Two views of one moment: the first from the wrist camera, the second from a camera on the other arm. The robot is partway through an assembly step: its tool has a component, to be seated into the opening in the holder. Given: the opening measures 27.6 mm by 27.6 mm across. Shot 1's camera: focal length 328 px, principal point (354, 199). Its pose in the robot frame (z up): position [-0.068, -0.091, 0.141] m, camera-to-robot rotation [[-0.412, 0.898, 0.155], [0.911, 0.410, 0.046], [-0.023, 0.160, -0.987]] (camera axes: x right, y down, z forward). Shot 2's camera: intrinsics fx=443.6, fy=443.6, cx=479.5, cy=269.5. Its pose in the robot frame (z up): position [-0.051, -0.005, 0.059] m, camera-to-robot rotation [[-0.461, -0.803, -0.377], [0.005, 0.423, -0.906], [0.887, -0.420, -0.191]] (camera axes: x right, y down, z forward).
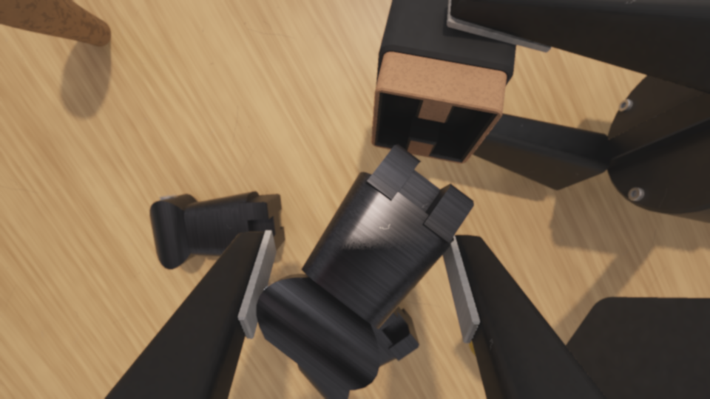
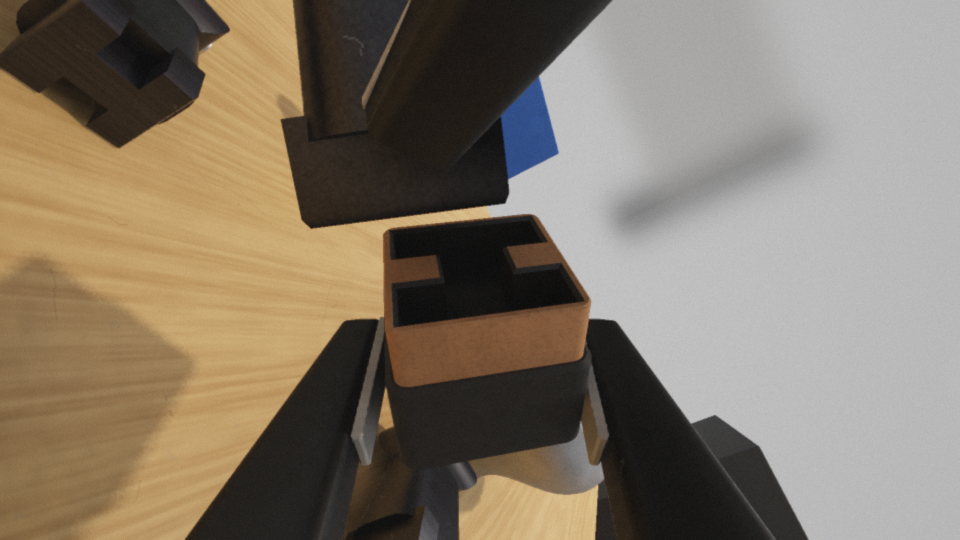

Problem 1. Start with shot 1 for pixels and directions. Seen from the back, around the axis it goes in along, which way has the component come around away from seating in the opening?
Clockwise

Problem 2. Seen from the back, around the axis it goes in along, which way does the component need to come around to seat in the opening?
Counterclockwise

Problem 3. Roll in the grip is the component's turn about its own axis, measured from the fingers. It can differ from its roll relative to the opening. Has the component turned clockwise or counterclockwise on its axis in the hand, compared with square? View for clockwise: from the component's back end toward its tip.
Clockwise

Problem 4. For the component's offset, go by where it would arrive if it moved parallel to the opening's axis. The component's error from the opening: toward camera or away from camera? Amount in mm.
Away from camera, 8.7 mm.

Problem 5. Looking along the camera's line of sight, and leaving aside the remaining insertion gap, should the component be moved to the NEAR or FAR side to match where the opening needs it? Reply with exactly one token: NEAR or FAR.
NEAR

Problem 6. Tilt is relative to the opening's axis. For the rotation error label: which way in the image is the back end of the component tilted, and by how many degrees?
Left, 24°

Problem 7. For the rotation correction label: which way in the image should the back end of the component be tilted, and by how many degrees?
Right, 24°

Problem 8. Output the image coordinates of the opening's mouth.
(426, 132)

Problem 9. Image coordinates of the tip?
(421, 182)

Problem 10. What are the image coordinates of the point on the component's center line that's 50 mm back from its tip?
(319, 324)

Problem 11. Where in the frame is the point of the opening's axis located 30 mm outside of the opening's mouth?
(407, 232)

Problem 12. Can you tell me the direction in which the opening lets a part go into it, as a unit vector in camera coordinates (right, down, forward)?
[0.22, -0.93, 0.29]

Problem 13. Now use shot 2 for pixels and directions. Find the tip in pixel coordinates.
(420, 209)

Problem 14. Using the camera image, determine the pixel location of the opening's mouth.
(474, 261)

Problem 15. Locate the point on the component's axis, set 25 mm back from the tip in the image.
(393, 33)

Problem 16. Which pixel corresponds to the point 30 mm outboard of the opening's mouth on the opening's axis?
(469, 77)

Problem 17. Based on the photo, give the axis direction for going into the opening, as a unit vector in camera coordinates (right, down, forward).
[0.02, 0.82, 0.57]

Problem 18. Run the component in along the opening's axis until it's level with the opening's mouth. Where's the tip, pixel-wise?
(427, 274)

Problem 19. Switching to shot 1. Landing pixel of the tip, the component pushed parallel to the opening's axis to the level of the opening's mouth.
(428, 147)
